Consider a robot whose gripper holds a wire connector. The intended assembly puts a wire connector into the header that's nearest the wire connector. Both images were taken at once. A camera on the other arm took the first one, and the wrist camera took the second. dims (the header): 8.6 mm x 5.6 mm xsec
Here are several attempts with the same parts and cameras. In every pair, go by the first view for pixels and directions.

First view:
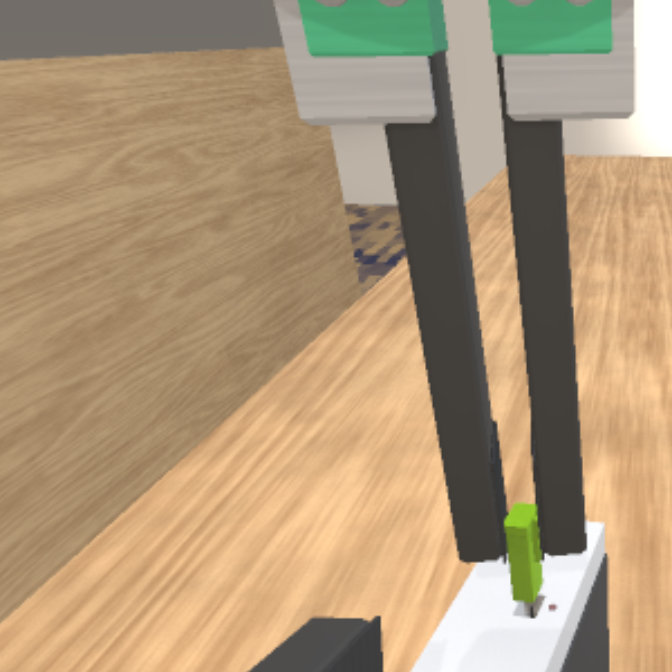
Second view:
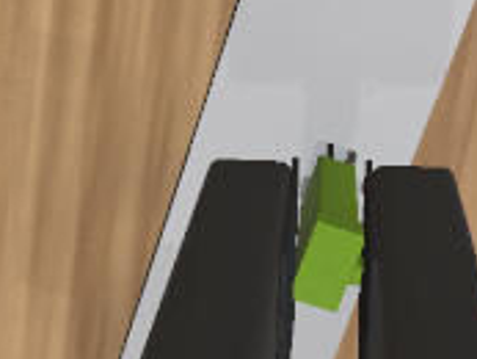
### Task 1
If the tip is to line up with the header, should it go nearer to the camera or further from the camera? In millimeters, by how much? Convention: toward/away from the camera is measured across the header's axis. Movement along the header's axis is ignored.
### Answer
0.0 mm
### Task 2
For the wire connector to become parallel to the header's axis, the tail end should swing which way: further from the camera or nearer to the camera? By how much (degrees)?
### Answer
0°
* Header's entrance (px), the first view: (529, 605)
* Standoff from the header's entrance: 3.9 mm

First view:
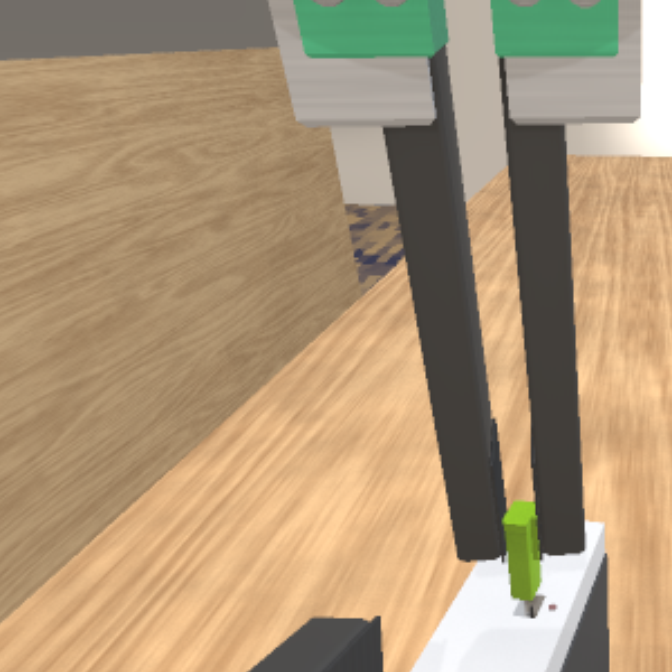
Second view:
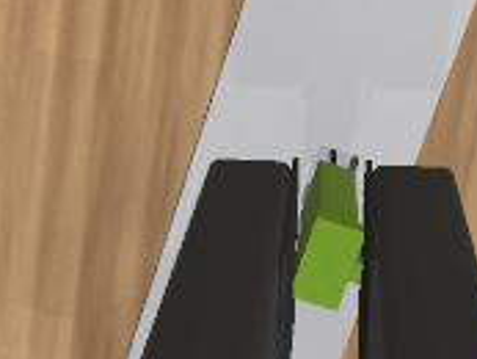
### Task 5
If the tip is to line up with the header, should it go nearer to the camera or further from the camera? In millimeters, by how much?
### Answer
0.0 mm
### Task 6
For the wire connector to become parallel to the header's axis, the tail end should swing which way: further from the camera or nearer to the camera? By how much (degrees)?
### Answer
0°
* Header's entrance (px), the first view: (529, 605)
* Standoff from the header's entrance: 4.5 mm

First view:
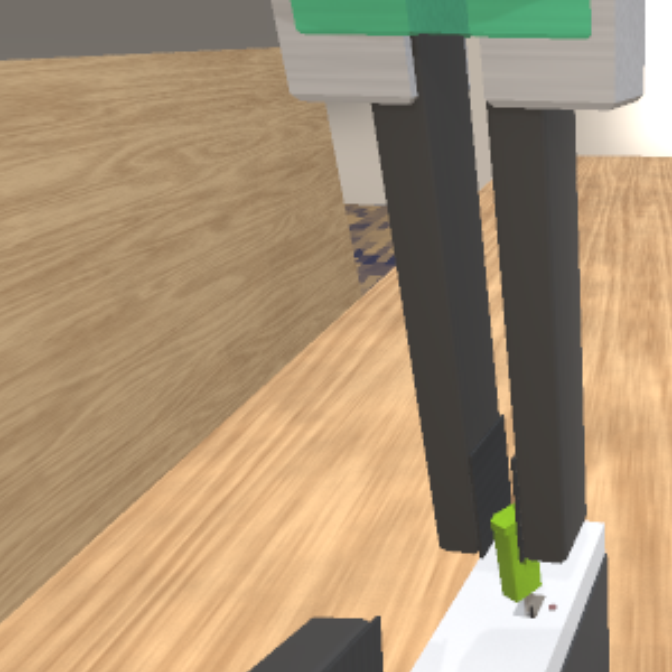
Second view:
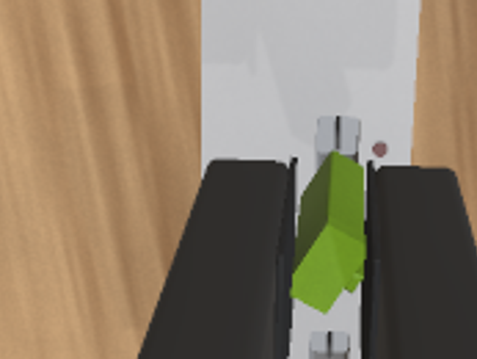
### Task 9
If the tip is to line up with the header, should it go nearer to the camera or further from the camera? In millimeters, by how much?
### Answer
Further, 2.0 mm
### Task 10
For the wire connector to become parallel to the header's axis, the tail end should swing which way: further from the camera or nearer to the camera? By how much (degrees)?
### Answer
Further, 2°
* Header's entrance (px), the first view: (529, 605)
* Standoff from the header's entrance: 6.0 mm
